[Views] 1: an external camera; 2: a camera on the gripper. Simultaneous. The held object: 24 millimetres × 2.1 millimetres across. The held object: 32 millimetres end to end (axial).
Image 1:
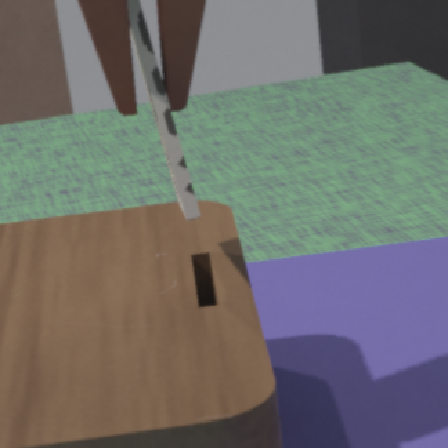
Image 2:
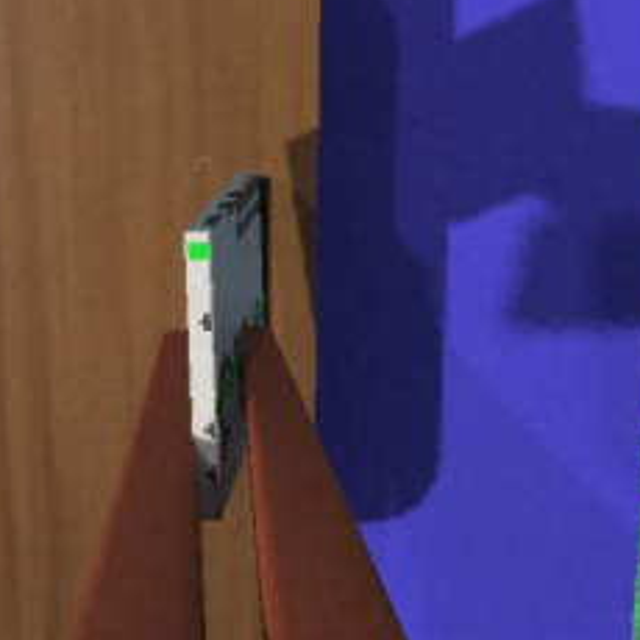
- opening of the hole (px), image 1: [204, 278]
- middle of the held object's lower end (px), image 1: [189, 210]
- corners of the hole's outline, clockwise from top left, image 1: [190, 254], [209, 252], [219, 305], [198, 307]
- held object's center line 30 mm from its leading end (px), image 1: [133, 13]
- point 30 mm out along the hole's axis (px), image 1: [178, 82]
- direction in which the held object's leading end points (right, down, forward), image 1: [0.25, 0.94, 0.24]
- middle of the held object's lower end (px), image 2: [252, 283]
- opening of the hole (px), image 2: [257, 280]
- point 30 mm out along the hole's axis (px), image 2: [264, 411]
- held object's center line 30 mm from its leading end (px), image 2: [206, 369]
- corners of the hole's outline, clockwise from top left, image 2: [244, 177], [271, 176], [270, 380], [245, 380]
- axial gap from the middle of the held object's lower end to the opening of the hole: 9.8 mm
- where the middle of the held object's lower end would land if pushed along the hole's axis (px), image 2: [251, 249]
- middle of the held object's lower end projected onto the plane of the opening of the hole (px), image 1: [197, 271]

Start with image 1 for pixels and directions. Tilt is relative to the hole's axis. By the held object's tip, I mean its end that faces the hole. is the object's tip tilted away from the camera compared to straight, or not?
no

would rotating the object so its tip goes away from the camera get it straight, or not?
yes

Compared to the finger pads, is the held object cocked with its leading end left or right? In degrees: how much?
right, 10°

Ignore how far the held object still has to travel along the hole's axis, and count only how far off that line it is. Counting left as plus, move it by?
-0.8 mm

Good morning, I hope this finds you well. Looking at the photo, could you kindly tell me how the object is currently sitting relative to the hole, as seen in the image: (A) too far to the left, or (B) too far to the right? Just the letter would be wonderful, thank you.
A

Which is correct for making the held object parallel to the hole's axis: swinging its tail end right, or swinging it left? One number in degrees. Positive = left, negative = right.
-8

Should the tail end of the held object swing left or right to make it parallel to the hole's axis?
right

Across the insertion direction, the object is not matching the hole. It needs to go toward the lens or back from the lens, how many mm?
Toward the lens, 3.8 mm.

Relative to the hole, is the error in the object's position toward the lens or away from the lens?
Away from the lens
